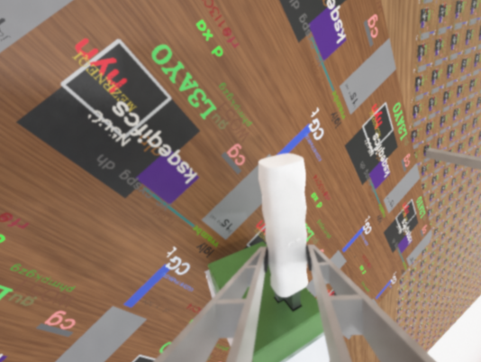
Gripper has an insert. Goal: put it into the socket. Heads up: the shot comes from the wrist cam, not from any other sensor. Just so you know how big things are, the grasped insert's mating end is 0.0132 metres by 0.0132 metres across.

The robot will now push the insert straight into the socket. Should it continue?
Yes. It's lined up and straight, so guide it straight in.
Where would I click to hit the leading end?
[290, 299]
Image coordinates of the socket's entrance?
[290, 299]
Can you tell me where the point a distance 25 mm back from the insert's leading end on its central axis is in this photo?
[288, 266]
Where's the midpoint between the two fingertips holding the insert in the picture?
[287, 250]
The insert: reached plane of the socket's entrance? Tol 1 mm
Yes
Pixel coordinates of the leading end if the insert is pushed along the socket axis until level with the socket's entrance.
[290, 300]
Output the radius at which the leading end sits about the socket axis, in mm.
0.1 mm
